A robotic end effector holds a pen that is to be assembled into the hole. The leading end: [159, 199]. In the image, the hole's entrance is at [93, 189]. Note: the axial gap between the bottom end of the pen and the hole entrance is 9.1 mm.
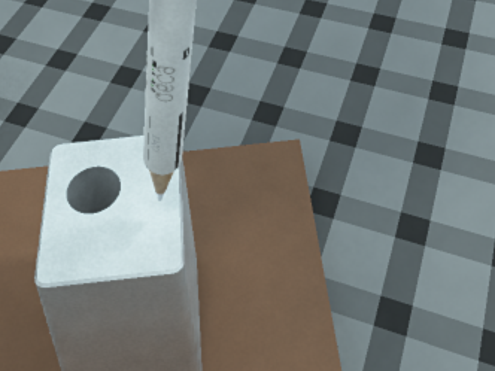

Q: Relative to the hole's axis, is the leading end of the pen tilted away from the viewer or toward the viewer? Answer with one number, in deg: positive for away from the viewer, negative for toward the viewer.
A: +11.3

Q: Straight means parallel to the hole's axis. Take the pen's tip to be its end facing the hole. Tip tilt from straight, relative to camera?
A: 11.3° away from the camera.

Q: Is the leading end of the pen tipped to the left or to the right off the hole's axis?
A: Left

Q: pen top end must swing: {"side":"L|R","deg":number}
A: {"side":"L","deg":5.7}

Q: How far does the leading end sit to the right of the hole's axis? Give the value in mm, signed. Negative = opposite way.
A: +16

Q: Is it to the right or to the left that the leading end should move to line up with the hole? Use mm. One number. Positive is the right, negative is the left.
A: -16

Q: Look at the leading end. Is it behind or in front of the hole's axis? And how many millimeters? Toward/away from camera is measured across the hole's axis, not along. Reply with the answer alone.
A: In front, 15 mm

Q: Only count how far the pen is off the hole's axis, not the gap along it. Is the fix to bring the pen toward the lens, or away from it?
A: Away from the lens, 15 mm.
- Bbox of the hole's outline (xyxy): [66, 166, 120, 213]
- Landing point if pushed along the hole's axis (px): [163, 223]
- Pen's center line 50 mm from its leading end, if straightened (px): [135, 50]
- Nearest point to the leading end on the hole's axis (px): [88, 166]
